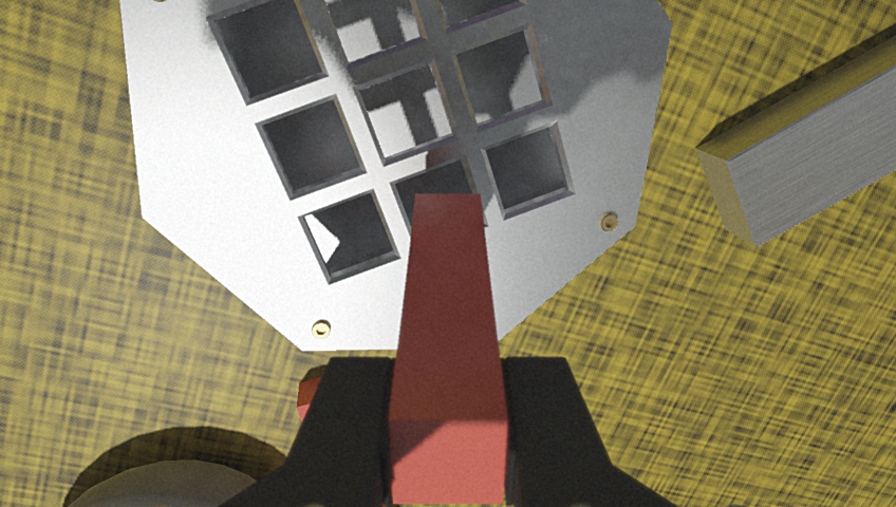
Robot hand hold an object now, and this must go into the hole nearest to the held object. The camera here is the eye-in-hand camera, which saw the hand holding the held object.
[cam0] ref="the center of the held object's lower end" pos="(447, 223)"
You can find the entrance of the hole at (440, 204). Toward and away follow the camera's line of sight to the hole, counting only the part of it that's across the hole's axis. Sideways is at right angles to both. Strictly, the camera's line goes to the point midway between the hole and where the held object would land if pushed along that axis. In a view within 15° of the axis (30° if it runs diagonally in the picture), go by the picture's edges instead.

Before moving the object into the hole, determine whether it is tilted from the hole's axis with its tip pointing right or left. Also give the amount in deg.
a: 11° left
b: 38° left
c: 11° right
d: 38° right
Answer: c

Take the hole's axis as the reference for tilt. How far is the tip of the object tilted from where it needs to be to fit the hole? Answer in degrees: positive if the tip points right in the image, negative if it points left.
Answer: +11°

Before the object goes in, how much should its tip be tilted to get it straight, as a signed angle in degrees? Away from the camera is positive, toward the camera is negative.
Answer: +2°

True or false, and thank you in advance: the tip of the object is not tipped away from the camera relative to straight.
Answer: True

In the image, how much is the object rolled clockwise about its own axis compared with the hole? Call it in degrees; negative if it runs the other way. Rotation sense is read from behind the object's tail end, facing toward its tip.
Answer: +18

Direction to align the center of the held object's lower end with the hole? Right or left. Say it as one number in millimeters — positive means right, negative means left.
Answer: +0.3

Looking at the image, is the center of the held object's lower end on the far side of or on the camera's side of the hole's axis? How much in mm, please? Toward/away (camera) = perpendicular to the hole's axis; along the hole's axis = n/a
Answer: 0.5 mm to the far side

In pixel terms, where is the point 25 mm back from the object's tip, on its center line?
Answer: (447, 280)

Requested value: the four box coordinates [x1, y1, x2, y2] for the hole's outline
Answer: [395, 160, 483, 247]

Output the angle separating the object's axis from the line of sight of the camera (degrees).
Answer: 25

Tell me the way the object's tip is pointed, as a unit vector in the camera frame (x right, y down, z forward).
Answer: [0.00, -0.47, 0.89]

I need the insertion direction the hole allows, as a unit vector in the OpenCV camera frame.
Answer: [-0.16, -0.36, 0.92]

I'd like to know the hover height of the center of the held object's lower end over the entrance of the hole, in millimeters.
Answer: 12.1

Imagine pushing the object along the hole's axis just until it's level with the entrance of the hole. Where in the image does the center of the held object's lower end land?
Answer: (440, 207)

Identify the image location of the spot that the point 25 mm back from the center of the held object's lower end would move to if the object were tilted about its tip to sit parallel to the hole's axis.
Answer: (469, 265)

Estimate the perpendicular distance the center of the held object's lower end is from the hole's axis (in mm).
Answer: 0.6

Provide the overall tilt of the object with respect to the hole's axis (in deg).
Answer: 11
